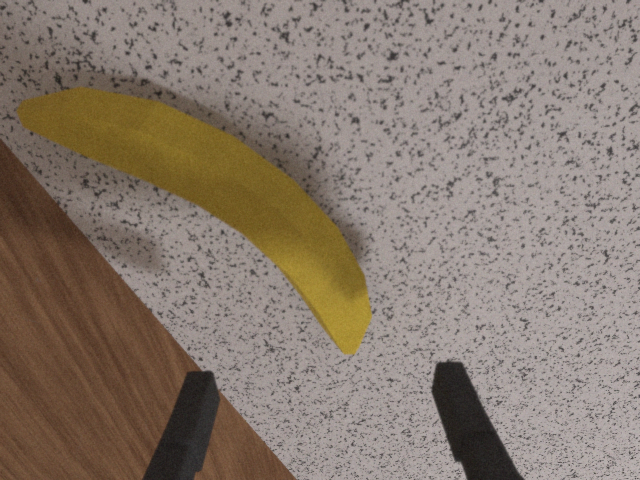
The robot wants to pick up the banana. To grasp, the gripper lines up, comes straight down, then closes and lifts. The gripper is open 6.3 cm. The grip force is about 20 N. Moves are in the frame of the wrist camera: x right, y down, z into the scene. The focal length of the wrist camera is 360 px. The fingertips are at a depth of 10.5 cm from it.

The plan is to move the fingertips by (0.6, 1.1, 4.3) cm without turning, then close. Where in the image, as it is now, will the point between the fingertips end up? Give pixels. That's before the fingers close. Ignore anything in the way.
(338, 366)

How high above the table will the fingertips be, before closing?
1.3 cm

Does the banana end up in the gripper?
No.

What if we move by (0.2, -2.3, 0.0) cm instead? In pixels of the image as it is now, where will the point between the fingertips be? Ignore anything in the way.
(330, 302)

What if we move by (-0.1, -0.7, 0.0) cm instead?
(321, 356)

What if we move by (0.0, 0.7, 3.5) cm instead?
(323, 364)
